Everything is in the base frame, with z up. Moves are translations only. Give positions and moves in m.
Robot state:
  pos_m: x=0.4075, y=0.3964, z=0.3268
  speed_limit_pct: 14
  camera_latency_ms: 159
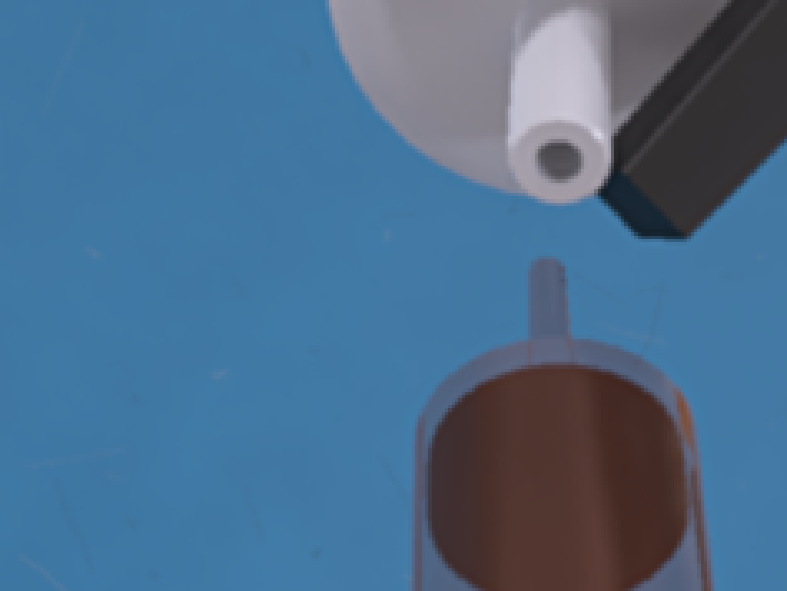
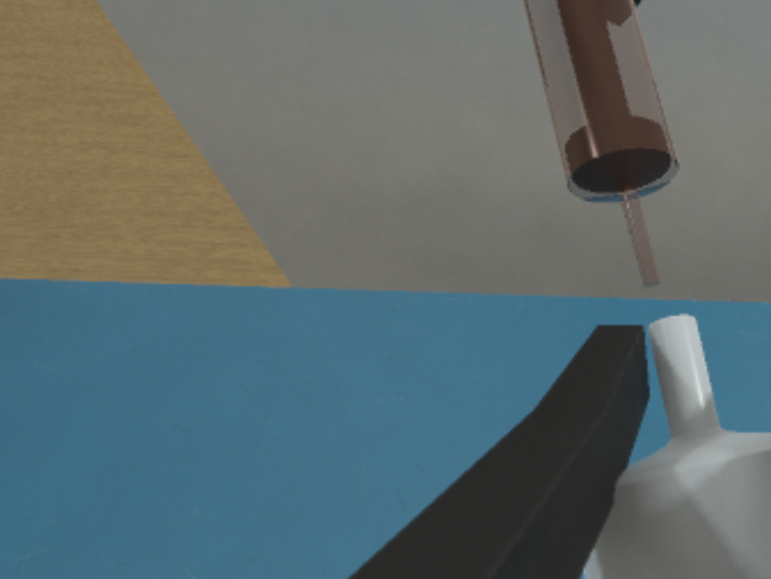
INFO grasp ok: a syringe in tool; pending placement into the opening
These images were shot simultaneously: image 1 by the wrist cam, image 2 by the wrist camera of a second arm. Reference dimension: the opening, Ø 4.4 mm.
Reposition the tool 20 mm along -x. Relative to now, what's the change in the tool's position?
x=-0.0200, y=0.0000, z=0.0000
